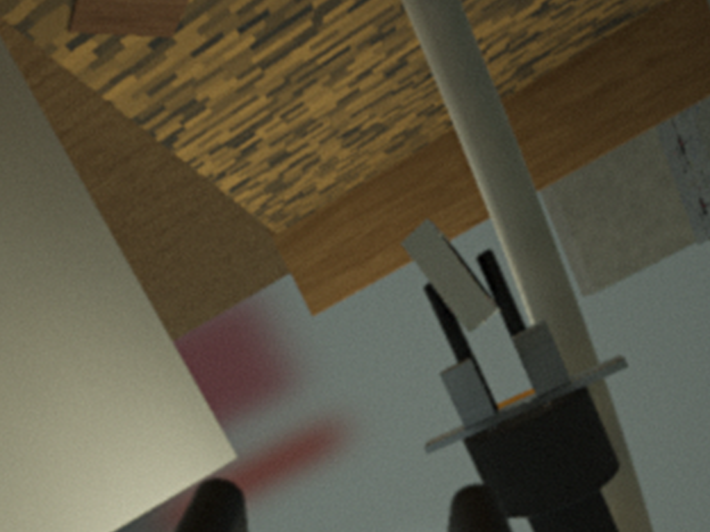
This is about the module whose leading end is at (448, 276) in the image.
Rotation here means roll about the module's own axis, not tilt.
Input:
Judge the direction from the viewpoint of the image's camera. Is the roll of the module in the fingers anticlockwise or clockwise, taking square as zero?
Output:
anticlockwise

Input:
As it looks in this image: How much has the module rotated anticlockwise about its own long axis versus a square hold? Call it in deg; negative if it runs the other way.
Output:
12

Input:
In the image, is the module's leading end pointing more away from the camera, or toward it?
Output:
toward

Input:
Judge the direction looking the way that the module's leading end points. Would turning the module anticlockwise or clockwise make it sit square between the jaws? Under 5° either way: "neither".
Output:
anticlockwise

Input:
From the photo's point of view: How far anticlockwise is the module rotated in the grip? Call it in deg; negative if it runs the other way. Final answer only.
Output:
12
